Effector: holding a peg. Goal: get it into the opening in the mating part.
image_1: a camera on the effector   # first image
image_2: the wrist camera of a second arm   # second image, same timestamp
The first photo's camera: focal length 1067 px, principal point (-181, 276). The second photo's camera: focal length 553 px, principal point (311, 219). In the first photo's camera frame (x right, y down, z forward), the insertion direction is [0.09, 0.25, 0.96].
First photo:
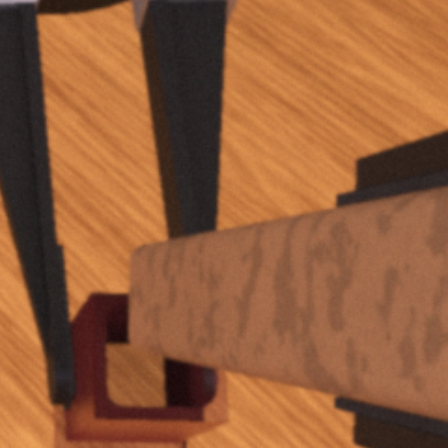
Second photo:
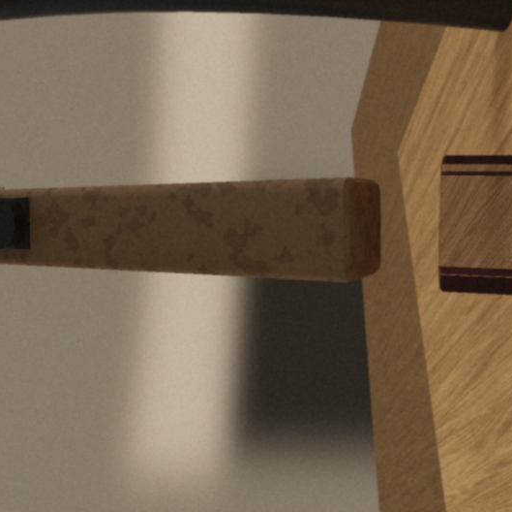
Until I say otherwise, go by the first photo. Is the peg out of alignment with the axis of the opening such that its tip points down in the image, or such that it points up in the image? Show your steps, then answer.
Tip at (182, 298)
50 mm back along its center line: (344, 301)
If it were straight, that would be at (321, 168)
The difference has a component of 129.8 px down in the image
At about 11.18 px/mm, that's 129.8 / 11.18 = 11.6 mm
Its back end leans asin(11.6 / 50) = 13° that way, so its tip points up in the image
Answer: Up
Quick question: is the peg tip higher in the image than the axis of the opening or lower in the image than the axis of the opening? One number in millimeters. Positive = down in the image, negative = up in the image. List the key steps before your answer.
Tip at (182, 298), opening at (159, 355)
Gap along the axis ≈ 10.4 mm
Pushed straight in, it lands at (165, 315)
Its miss has a component of 39.9 px up in the image
Scale that way ≈ 6.98 px/mm
Offset = 39.9 / 6.98 = 5.7 mm
Answer: -5.7
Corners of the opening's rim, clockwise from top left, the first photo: (105, 304), (209, 305), (215, 408), (108, 405)
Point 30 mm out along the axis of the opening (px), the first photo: (217, 308)
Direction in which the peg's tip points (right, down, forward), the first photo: [0.06, 0.02, 1.00]
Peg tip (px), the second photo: (366, 228)
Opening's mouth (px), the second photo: (440, 221)
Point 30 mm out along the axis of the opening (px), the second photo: (248, 216)
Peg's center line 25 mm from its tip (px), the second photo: (221, 227)
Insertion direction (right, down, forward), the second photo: [0.98, 0.02, -0.21]
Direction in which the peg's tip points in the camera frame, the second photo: [0.90, 0.00, -0.43]
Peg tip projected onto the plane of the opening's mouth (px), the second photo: (440, 230)
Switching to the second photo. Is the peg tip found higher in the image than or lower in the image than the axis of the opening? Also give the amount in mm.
1.3 mm lower
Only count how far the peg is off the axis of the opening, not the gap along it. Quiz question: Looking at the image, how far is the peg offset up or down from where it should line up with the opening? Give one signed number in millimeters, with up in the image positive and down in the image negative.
-1.3 mm
